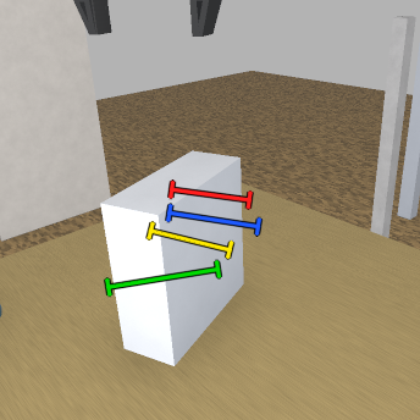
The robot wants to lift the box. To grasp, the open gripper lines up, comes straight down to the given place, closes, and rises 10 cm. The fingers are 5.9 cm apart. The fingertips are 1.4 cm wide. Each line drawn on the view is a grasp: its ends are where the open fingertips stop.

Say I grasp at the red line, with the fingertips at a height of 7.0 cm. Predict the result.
It's held firmly, and lifts cleanly.
